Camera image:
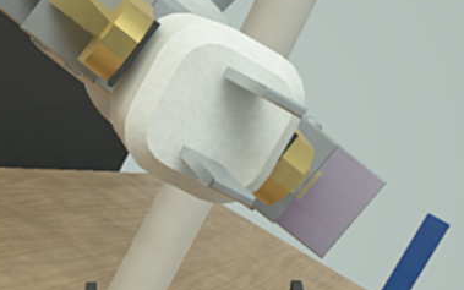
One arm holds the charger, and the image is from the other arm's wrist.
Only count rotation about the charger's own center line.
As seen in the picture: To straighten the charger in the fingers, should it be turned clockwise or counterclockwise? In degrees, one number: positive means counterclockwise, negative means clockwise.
-10
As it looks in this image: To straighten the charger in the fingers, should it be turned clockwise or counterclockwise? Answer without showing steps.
Clockwise
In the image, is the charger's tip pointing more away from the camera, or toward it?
Toward
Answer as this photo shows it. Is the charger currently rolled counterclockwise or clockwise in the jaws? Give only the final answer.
Counterclockwise
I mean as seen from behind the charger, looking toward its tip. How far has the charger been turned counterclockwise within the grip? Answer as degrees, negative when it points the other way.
-10
